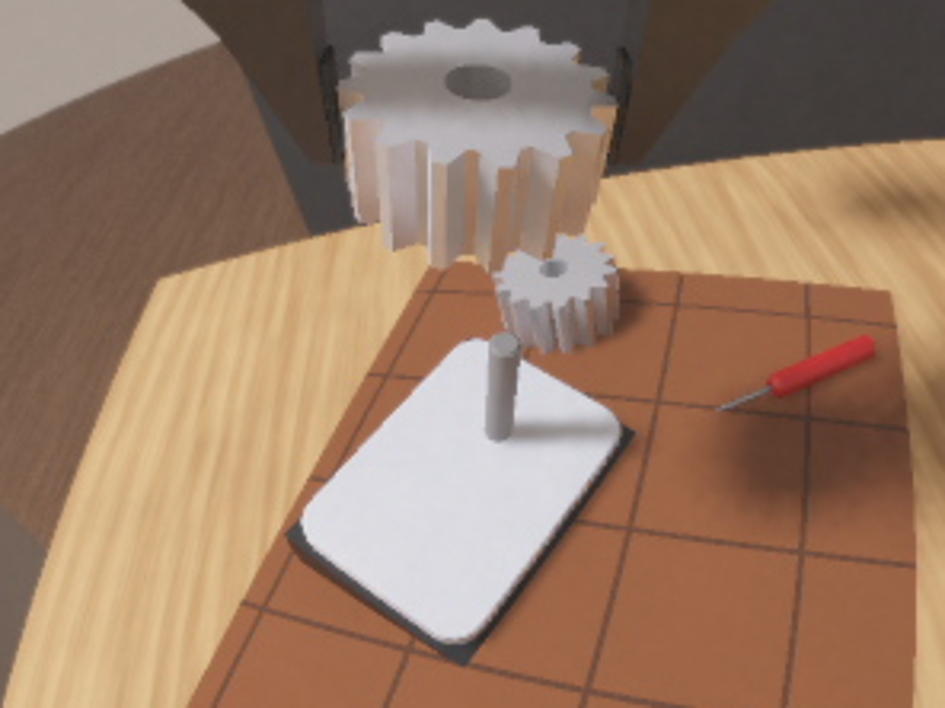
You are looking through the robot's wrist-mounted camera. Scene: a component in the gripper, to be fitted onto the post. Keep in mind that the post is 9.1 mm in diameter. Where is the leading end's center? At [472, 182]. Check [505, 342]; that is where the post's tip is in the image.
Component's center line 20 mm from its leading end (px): [477, 99]
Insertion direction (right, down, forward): [0.02, 0.55, 0.84]
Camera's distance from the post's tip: 19.5 cm
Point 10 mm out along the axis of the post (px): [507, 318]
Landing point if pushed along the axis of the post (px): [470, 374]
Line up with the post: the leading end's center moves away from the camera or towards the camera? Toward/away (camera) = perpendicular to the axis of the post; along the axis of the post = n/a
Away
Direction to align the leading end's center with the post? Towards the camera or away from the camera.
Away
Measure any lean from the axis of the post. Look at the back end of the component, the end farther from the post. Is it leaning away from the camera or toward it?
Toward it
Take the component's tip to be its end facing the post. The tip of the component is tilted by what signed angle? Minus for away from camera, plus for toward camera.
-3°
